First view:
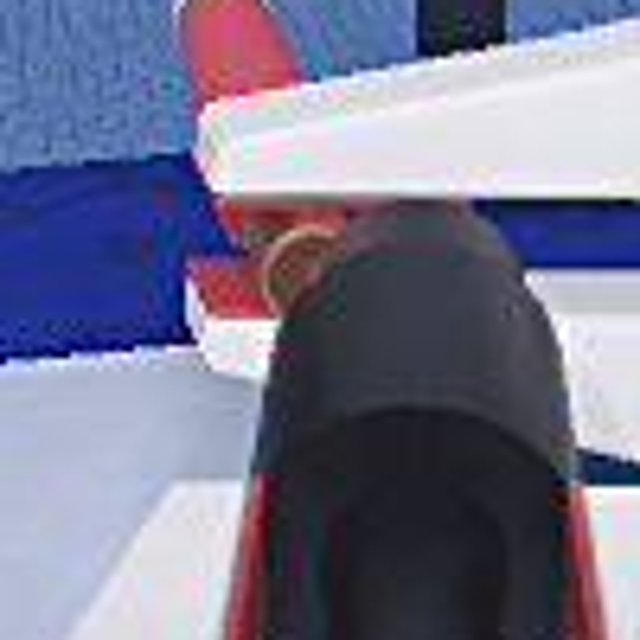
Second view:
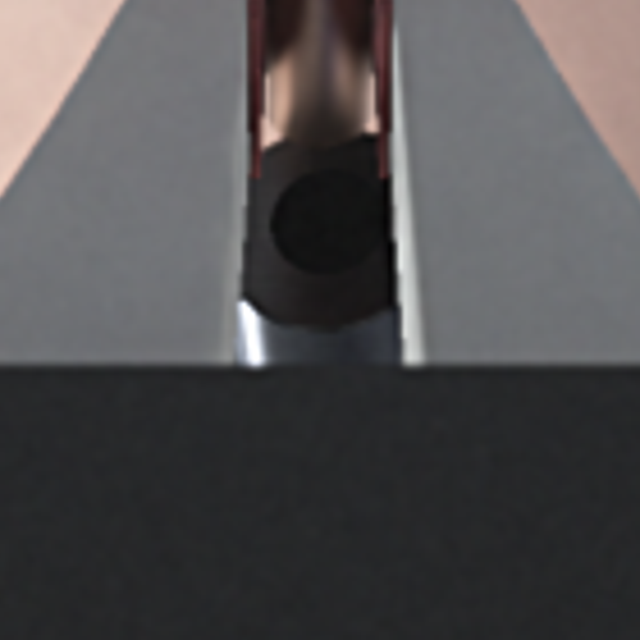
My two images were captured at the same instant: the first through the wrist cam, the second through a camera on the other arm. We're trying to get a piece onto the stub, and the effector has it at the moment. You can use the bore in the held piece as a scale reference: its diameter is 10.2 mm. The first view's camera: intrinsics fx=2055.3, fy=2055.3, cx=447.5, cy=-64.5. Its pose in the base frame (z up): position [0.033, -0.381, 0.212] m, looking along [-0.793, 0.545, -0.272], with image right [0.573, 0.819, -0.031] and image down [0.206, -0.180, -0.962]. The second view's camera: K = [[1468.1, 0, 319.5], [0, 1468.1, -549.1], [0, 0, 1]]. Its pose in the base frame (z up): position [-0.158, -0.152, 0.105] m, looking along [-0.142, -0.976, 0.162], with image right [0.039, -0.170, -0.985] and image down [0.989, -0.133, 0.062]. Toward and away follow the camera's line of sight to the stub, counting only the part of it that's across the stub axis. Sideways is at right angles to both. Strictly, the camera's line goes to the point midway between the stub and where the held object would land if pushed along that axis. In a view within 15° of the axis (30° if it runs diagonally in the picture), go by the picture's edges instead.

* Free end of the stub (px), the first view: [313, 278]
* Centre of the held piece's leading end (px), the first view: [417, 300]
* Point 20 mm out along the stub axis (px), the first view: [341, 356]
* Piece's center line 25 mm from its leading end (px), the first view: [415, 428]
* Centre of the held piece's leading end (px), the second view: [327, 220]
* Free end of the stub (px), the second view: [319, 114]
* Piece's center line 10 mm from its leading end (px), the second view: [337, 293]
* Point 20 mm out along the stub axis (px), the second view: [319, 283]
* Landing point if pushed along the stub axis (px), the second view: [327, 190]
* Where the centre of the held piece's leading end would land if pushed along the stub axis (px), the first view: [411, 288]

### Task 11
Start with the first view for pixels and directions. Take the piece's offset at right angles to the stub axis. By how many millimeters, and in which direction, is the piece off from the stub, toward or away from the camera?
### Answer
4.7 mm away from the camera

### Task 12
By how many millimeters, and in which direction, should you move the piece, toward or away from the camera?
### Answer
4.7 mm toward the camera

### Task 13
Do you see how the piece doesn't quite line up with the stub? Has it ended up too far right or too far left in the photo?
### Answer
It's ended up too far right.

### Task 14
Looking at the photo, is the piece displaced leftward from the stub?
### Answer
No

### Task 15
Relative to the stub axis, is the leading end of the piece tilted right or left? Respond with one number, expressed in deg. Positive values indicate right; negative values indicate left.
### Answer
10.4

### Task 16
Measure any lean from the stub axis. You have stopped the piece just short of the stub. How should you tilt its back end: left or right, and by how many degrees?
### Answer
Right, 10.4°

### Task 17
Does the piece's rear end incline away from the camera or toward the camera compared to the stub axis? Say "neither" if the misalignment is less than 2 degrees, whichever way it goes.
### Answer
neither

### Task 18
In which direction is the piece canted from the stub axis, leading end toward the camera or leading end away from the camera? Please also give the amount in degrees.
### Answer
Toward, 0.6 degrees

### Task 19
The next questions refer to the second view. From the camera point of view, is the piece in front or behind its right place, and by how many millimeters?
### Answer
In front, 9.1 mm
